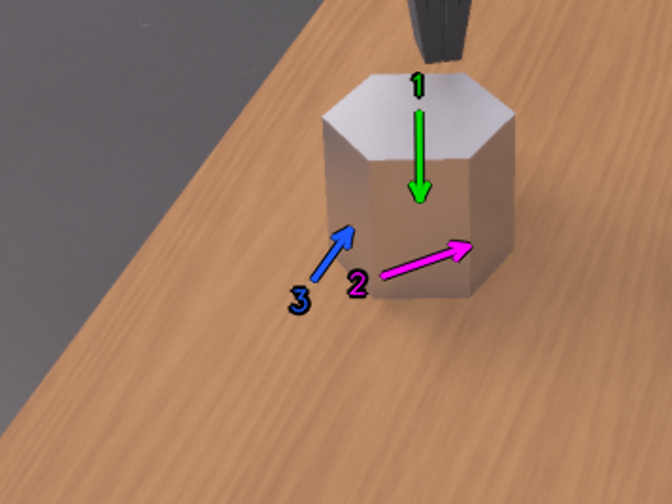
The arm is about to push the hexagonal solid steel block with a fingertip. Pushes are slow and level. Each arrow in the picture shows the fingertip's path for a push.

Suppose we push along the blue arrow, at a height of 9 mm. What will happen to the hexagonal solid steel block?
It slides, and turns clockwise by about 20° (seen from above).
